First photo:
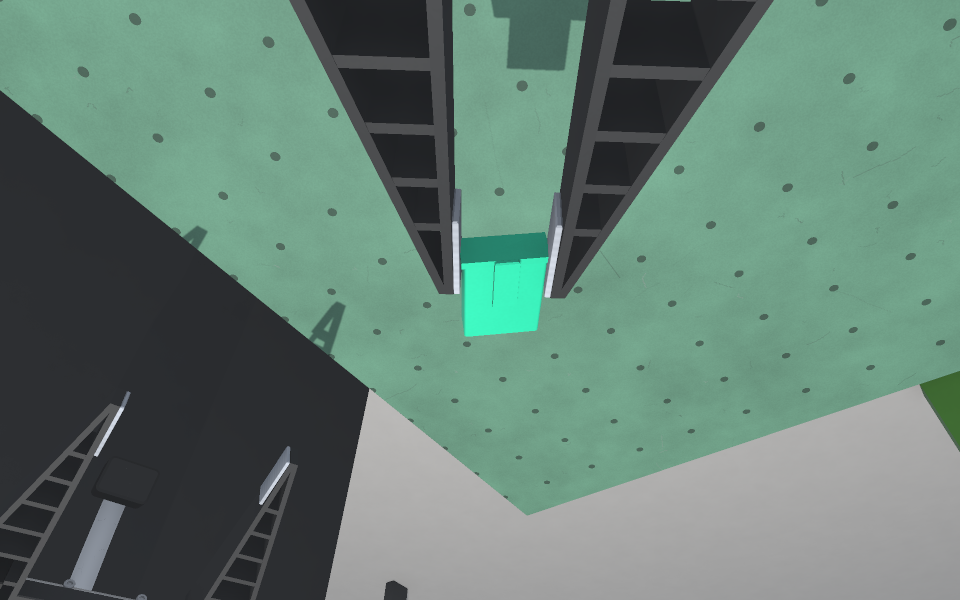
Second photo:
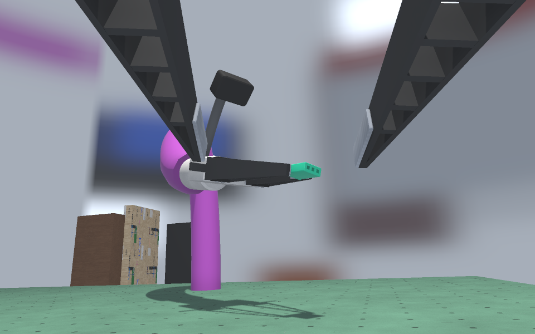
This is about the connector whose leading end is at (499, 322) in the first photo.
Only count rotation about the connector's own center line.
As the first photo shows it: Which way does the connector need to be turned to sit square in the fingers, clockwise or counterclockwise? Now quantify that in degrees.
9° clockwise
